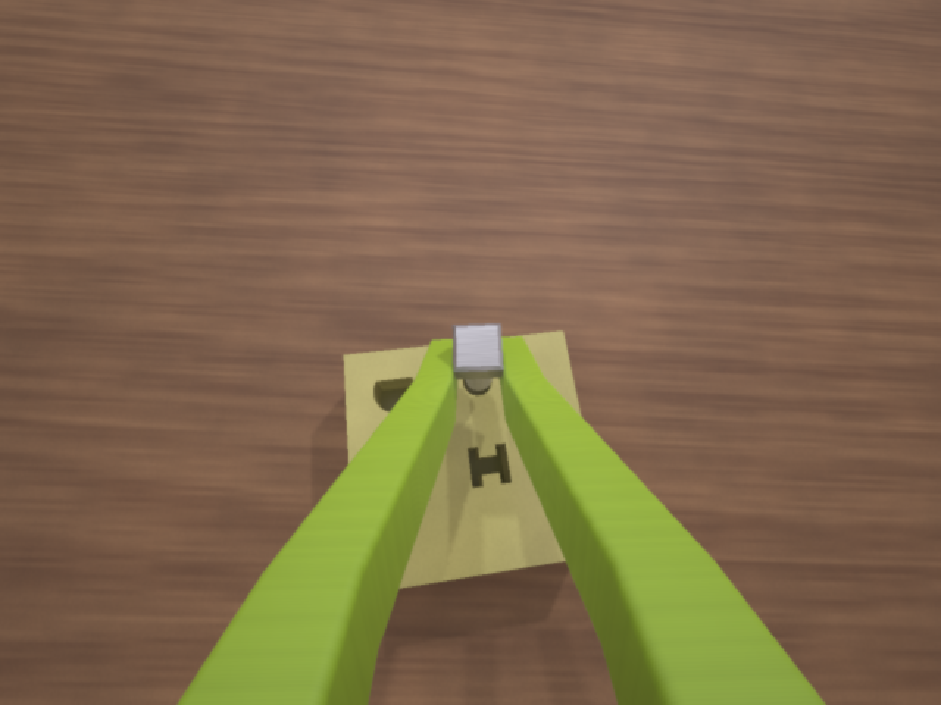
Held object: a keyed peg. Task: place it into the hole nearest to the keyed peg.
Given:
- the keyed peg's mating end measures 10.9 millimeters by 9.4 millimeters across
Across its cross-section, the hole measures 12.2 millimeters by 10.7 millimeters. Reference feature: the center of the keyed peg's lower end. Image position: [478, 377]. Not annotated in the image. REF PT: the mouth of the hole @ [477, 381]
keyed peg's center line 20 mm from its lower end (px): [478, 362]
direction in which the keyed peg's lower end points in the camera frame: [0.03, 0.29, 0.96]
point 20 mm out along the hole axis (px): [481, 367]

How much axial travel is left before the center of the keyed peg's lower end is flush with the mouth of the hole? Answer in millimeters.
Can't tell exactly when looking along the axis: probably 0 to 15 mm. A side view would settle it.
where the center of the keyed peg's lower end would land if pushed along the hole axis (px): [476, 383]

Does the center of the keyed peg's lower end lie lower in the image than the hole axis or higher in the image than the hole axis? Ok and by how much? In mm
lower, 0.8 mm

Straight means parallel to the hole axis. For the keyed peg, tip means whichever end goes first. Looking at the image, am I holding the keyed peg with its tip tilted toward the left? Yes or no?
No

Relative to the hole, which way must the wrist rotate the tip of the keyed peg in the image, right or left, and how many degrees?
Left, 4.9 degrees

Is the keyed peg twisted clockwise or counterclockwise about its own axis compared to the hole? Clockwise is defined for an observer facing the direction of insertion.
clockwise

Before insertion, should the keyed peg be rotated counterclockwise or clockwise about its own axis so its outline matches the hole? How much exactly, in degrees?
counterclockwise, 5.9°
